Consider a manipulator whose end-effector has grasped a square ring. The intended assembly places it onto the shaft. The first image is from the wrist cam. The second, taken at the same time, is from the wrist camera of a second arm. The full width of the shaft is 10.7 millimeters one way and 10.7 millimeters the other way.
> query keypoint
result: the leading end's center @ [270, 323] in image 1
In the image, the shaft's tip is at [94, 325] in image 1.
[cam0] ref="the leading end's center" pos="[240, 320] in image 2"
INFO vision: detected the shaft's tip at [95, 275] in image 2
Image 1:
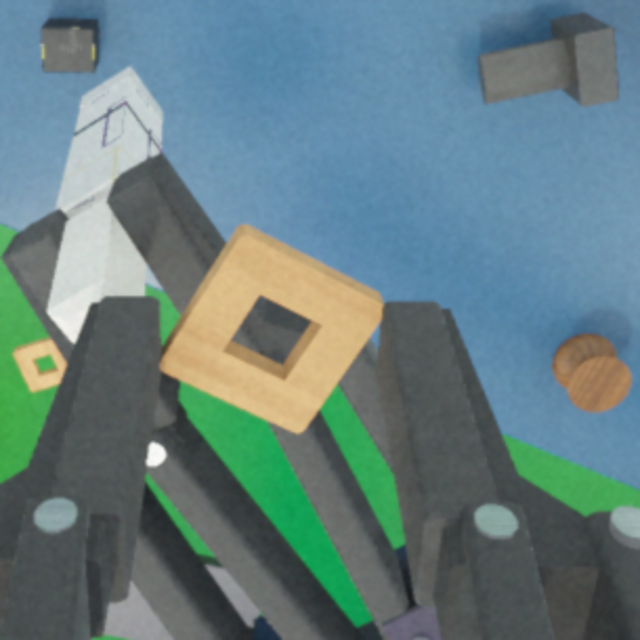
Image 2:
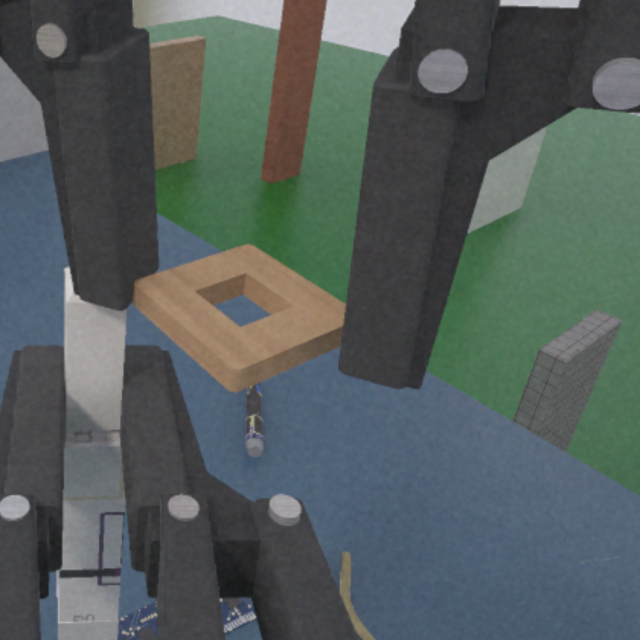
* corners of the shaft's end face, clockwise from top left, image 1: [64, 321], [100, 299], [125, 330], [89, 351]
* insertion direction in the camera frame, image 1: [-0.10, -0.37, 0.92]
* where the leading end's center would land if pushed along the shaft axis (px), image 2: [239, 324]
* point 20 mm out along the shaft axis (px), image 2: [97, 176]
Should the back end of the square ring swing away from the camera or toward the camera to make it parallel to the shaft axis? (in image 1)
away
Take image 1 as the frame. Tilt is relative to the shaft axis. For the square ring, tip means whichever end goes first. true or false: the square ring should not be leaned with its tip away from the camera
true
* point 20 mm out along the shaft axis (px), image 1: [84, 405]
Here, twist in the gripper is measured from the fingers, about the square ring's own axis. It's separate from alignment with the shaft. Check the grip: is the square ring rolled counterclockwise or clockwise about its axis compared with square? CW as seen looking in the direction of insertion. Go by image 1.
clockwise
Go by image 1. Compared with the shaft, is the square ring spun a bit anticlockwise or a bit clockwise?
anticlockwise
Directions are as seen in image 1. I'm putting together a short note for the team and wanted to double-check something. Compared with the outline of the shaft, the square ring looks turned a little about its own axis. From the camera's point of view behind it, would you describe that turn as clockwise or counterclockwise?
Counterclockwise
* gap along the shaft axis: 0.0008 m
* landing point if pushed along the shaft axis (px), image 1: [269, 320]
